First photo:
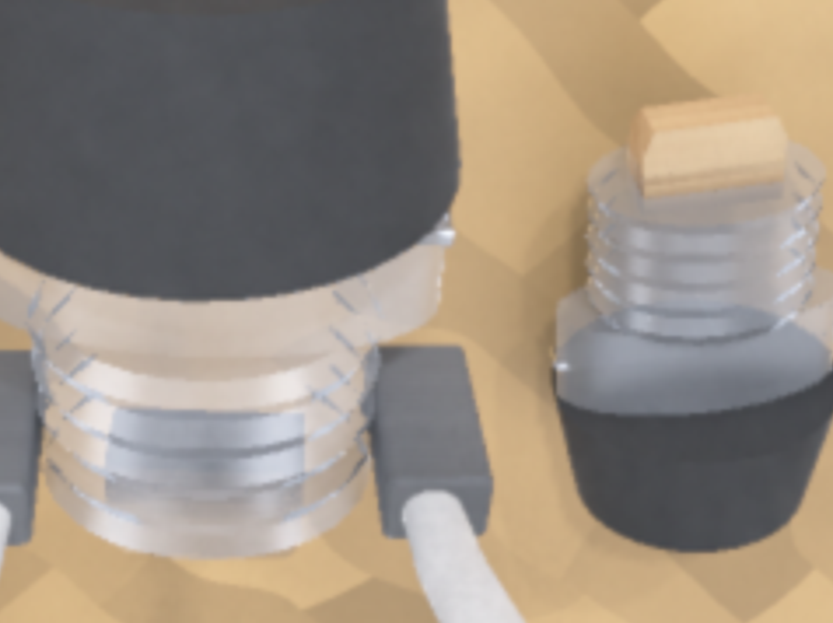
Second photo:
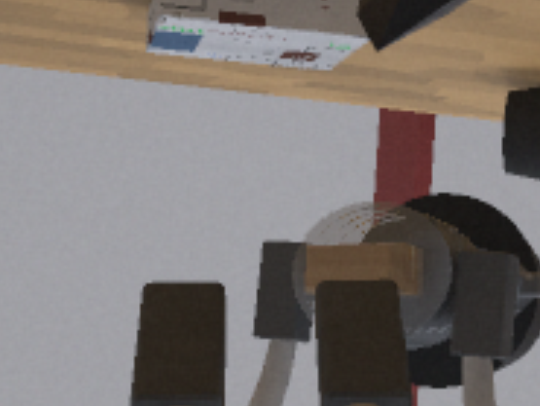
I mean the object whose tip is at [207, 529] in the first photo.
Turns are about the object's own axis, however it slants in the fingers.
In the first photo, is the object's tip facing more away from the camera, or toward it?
away
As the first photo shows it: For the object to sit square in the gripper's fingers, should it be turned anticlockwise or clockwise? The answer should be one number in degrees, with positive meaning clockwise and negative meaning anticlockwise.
-4
